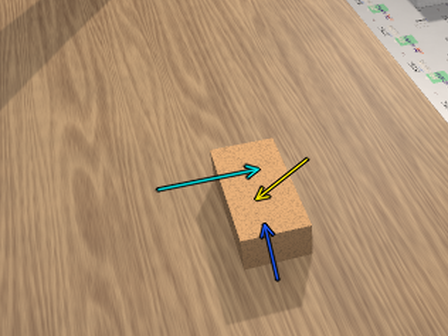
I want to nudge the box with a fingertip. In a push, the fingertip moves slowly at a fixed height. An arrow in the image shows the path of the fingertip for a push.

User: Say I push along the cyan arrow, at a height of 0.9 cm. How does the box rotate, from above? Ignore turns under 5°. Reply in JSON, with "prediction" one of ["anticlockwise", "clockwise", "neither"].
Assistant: {"prediction": "clockwise"}
